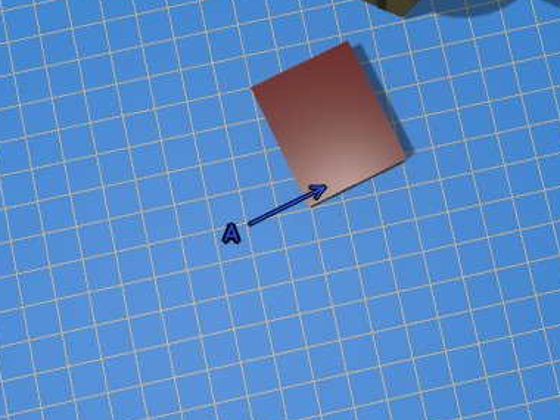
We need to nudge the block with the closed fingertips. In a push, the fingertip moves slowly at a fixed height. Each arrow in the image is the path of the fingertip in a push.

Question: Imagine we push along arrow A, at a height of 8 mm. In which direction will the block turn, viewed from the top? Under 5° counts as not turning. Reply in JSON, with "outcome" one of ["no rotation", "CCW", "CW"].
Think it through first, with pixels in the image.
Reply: The push goes from [250, 223] to [324, 187].
In the image, it goes mostly right.
The center of mass is at [329, 126].
The push's line passes below the center of mass.
Pushing right, below the center of mass, turns it counterclockwise.
Answer: {"outcome": "CCW"}
